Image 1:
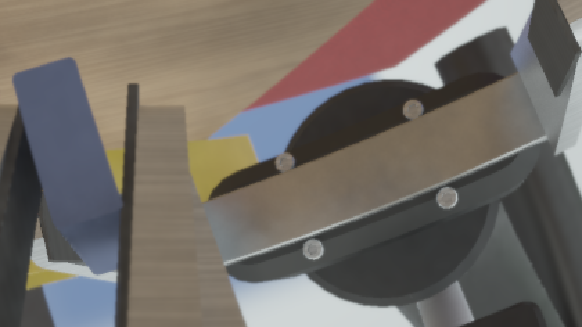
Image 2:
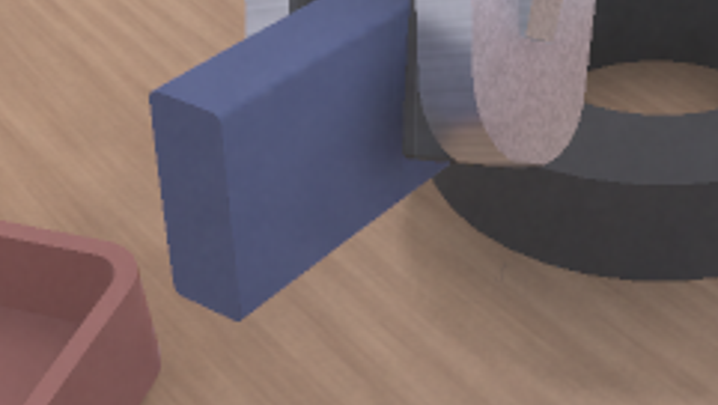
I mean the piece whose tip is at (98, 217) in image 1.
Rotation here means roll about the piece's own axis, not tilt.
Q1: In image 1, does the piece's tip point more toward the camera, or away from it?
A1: away
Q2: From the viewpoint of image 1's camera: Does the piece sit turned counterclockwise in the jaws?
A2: yes
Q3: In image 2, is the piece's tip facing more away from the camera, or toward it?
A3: toward
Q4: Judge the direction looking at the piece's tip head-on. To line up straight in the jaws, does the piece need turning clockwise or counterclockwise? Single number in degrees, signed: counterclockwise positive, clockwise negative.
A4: 19
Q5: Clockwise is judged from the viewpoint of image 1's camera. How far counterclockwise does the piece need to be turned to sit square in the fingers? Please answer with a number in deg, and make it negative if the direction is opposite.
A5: -19
